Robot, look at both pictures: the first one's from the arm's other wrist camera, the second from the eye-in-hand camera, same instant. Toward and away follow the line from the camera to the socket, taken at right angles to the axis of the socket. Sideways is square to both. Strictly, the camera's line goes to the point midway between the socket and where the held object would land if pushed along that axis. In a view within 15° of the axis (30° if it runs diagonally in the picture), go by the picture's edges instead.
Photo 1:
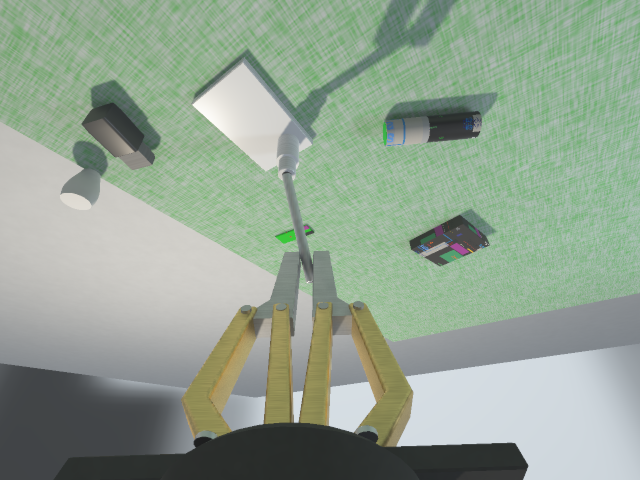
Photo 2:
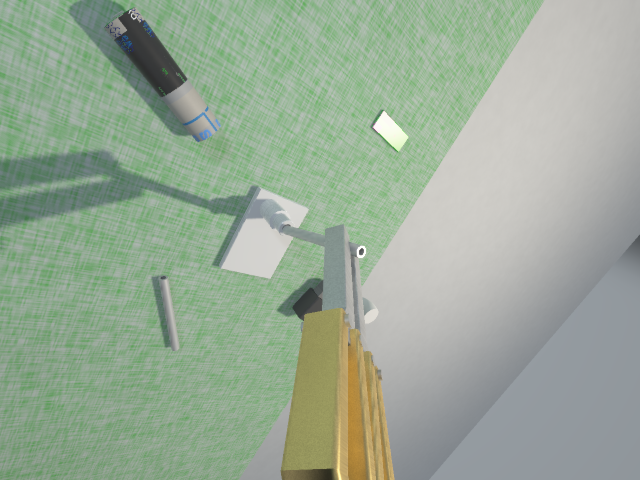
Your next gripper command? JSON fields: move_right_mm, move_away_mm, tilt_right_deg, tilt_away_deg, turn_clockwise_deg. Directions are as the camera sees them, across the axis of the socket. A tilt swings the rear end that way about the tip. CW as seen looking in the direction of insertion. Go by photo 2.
{"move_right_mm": 0.7, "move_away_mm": 0.1, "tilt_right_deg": -16, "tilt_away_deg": 10, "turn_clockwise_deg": 0}
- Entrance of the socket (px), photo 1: (286, 175)
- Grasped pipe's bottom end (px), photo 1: (286, 175)
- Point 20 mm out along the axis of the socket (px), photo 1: (285, 196)
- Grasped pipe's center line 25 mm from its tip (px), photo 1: (294, 207)
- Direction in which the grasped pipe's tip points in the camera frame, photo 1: [-0.23, -0.91, 0.33]
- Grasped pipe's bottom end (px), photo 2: (286, 229)
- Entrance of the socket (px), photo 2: (286, 228)
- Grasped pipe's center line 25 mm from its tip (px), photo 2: (306, 235)
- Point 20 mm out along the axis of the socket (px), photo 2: (298, 242)
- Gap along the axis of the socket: 1.2 mm
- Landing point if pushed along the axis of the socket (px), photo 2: (286, 229)
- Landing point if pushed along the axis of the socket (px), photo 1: (286, 174)
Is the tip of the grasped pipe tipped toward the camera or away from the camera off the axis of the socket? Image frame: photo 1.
Toward
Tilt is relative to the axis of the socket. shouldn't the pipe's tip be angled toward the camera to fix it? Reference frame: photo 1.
no
